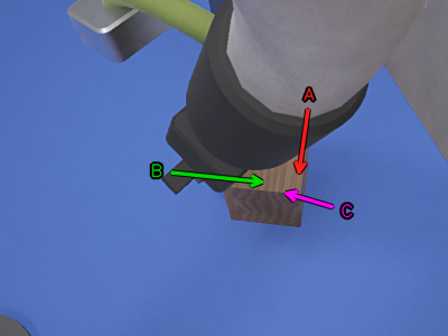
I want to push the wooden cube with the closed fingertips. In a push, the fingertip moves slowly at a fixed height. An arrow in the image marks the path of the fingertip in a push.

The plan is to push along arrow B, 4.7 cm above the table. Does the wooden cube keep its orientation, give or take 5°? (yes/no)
no
